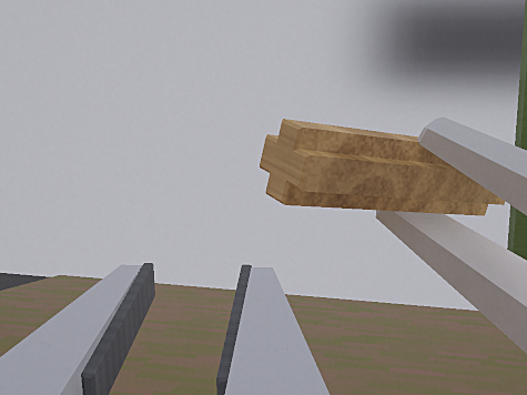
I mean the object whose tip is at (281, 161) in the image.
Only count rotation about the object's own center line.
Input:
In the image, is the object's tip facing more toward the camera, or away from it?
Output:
Toward

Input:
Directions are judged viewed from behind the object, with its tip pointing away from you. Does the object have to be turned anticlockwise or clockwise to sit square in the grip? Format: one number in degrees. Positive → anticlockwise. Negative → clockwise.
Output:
19

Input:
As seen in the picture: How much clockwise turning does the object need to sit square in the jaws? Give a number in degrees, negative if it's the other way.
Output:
19
